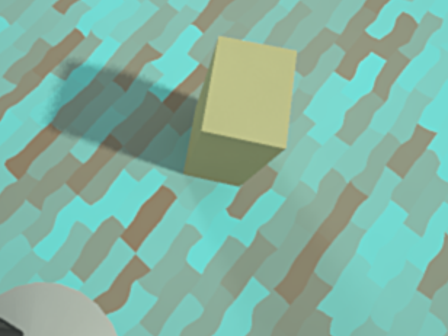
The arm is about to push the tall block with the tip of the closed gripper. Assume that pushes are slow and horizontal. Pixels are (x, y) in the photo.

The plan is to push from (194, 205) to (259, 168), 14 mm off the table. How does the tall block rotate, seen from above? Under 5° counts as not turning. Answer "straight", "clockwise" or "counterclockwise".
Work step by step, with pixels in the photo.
In the photo, it goes mostly right.
The center of mass is at (230, 122). Projected to the push's height, it's at (221, 137).
The push's line passes below the center of mass.
Pushing right, below the center of mass, turns it counterclockwise.
Answer: counterclockwise
